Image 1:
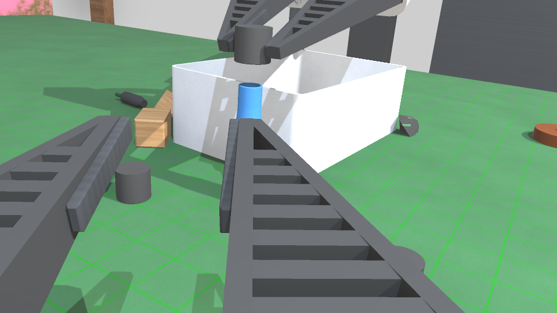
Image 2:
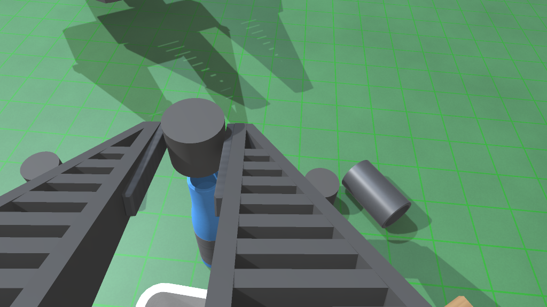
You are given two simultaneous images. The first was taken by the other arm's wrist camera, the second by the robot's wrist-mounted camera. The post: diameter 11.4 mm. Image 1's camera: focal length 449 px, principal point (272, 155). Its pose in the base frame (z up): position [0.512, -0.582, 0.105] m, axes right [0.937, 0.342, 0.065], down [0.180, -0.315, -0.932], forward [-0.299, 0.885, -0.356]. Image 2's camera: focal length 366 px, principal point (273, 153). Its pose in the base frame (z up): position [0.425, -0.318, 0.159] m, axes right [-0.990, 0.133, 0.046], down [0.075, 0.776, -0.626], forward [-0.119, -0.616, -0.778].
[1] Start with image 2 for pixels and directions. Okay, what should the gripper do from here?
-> It's lined up and straight, so push it straight on.
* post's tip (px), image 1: (250, 85)
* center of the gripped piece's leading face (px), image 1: (252, 61)
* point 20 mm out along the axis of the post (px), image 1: (252, 41)
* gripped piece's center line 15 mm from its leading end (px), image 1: (254, 27)
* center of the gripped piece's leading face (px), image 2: (199, 155)
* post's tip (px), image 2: (204, 177)
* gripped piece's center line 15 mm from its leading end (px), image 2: (193, 121)
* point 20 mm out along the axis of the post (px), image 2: (197, 136)
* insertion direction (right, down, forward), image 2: [-0.05, 0.63, 0.78]
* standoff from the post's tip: 11.0 mm
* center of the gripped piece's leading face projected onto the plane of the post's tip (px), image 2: (203, 176)
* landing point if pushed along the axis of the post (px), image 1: (251, 85)
